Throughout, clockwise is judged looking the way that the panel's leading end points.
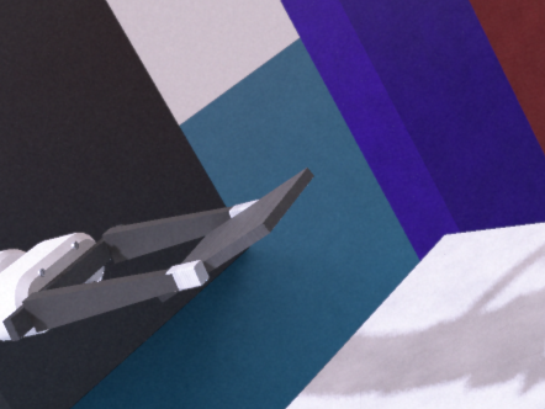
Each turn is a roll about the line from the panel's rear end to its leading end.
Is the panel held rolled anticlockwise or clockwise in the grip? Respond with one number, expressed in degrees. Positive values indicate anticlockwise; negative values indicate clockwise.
-3
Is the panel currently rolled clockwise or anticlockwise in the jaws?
clockwise
